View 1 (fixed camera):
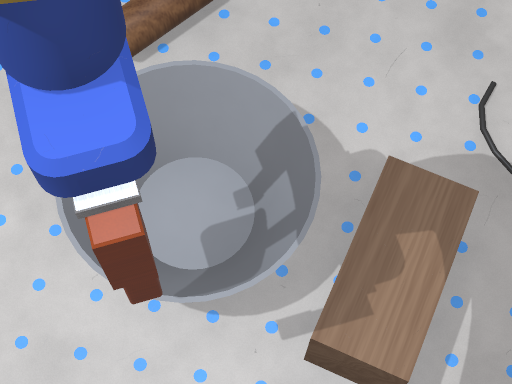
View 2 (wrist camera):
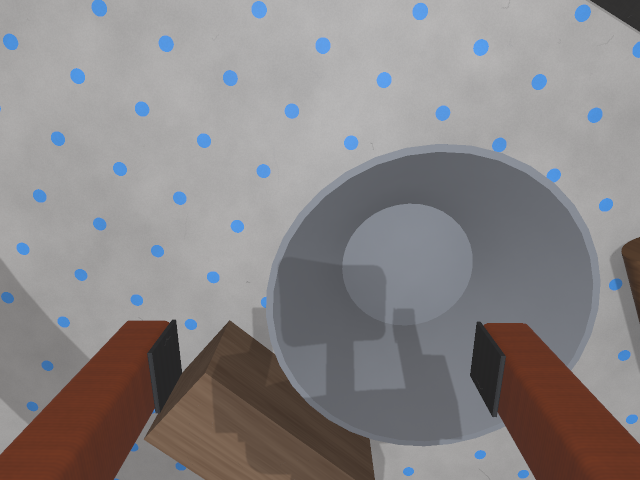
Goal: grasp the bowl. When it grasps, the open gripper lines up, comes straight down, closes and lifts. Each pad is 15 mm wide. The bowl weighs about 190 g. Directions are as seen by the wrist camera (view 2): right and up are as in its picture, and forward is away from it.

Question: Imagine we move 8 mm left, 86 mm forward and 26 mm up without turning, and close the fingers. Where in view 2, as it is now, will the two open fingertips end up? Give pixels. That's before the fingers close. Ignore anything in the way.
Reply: [225, 241] and [385, 241]

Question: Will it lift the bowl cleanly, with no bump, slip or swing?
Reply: No.
